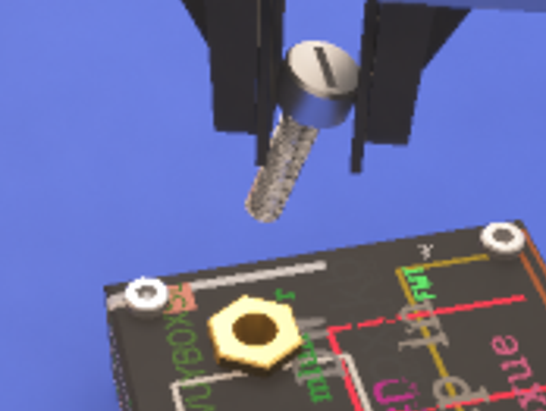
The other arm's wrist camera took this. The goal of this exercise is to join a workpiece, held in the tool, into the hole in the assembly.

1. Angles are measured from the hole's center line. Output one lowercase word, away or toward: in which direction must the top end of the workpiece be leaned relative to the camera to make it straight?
away
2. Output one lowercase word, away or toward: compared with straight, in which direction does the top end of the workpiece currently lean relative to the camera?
toward
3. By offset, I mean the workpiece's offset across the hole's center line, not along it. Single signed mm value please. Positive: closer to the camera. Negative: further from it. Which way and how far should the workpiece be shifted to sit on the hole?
3.8
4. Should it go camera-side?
Yes.
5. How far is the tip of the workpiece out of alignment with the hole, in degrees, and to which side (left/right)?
15.6 degrees, left
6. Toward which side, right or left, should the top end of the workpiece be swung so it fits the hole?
left
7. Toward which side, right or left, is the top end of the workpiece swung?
right
